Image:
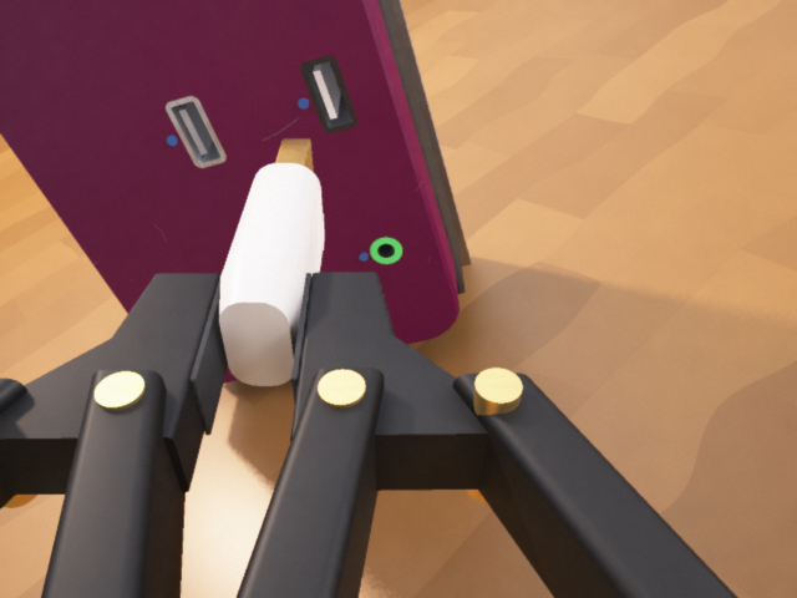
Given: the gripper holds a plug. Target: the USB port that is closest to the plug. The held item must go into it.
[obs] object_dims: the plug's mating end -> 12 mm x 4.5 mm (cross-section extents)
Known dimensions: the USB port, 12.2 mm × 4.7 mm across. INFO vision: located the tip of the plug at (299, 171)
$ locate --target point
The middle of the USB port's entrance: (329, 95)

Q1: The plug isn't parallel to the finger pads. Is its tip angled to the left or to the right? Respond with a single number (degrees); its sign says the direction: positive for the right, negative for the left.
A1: 1
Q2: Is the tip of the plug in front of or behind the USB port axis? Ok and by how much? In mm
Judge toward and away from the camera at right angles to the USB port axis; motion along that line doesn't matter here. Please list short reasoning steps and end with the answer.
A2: Tip at (299, 171), USB port at (329, 95)
Gap along the axis ≈ 22.7 mm
Pushed straight in, it lands at (312, 112)
Its miss has a component of 20.1 px away from the viewer
Scale that way ≈ 5.02 px/mm
Offset = 20.1 / 5.02 = 4.0 mm
Answer: 4.0 mm behind
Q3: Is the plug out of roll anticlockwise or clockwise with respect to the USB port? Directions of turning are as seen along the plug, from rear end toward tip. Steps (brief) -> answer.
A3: Across its tip, its midline runs from (286, 171) to (313, 172)
Matched to the USB port, that would run from (287, 175) to (312, 168)
So it's rolled about 16° clockwise
Answer: clockwise
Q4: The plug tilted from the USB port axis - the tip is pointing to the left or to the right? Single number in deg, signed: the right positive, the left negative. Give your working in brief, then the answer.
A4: Tip at (299, 171)
30 mm back along its center line: (272, 284)
If it were straight, that would be at (275, 286)
The difference has a component of 3.1 px to the left
At about 7.83 px/mm, that's 3.1 / 7.83 = 0.4 mm
Its rear end leans asin(0.4 / 30) = 1° that way, so its tip points to the right
Answer: 1
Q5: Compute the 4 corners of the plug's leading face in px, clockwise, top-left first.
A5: (282, 137), (310, 138), (316, 203), (289, 203)
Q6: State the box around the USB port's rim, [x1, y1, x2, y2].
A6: [305, 60, 352, 128]
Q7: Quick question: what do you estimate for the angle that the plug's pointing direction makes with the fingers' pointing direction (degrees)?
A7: 2
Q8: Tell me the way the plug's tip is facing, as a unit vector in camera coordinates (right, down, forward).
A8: [0.01, -0.63, 0.78]
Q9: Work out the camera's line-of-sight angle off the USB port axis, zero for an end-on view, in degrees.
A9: 24
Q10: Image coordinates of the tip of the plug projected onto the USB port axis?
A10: (319, 153)
